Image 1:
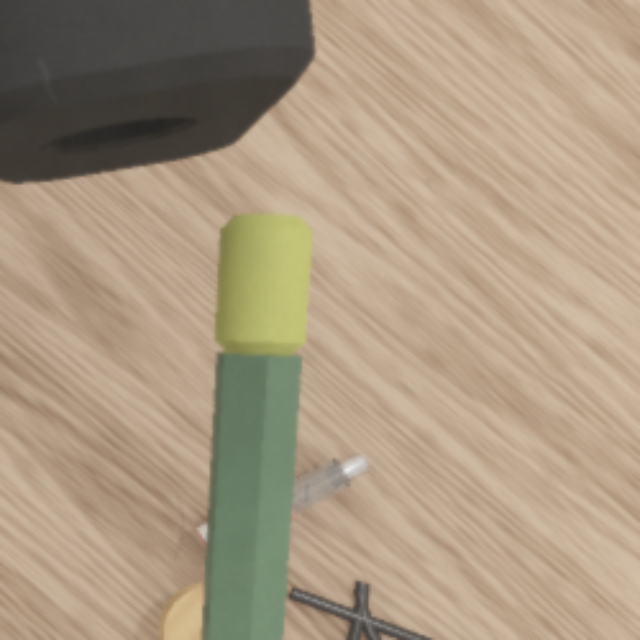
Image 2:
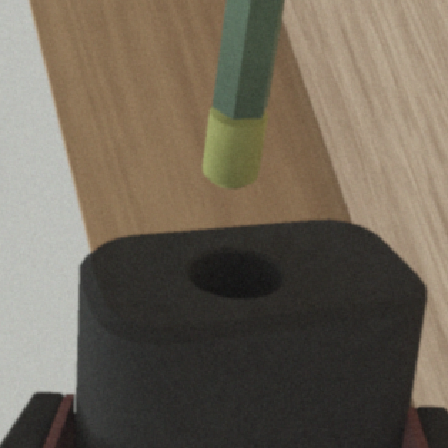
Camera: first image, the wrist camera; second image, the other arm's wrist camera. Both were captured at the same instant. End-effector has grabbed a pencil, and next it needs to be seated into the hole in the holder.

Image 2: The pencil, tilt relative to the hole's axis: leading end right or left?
left
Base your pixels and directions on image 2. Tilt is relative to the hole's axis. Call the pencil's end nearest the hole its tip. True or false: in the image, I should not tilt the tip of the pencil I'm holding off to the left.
True
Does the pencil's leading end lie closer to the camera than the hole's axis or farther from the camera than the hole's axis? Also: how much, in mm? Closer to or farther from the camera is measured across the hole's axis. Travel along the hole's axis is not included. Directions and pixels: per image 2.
11.0 mm farther
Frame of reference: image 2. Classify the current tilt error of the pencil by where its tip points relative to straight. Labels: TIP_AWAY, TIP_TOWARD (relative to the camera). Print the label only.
TIP_AWAY
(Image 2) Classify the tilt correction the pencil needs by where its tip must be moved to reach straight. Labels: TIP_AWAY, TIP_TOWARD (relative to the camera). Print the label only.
TIP_TOWARD
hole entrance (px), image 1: (118,136)
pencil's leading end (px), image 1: (267,217)
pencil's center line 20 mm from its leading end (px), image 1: (251,467)
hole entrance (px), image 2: (235,271)
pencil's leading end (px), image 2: (229,177)
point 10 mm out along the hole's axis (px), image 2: (242,196)
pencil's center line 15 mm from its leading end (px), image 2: (244,76)
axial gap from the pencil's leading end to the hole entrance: 7.5 mm
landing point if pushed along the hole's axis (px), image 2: (225,229)
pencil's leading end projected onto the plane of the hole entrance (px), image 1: (255,117)
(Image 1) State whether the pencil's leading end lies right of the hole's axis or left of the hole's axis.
right
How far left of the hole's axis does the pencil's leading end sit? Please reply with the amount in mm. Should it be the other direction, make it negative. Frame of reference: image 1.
-10.5
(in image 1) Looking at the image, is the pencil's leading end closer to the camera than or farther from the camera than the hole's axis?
farther
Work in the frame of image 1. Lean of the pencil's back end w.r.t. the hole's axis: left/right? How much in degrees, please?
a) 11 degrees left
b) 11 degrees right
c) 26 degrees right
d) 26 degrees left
a
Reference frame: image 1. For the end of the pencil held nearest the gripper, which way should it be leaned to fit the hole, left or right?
right
